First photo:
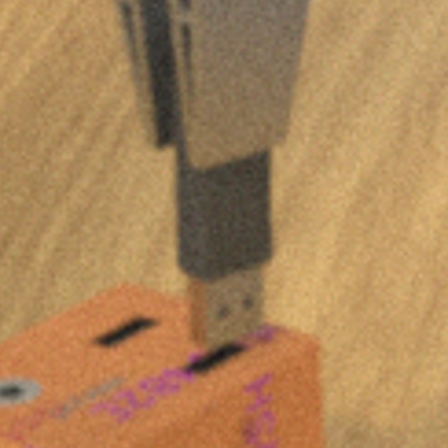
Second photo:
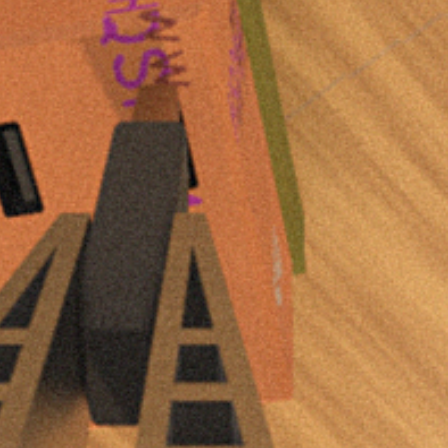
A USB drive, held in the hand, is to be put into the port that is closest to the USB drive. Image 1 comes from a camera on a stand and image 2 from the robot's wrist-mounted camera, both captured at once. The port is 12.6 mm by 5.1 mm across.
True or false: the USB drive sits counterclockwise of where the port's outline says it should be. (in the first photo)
False.
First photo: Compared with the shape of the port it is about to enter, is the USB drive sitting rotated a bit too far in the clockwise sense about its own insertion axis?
Yes
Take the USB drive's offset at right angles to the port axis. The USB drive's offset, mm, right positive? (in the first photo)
2.1 mm
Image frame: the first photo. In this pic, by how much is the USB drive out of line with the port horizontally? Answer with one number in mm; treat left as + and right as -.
-2.1 mm
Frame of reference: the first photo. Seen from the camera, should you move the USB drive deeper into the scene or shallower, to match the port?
Shallower
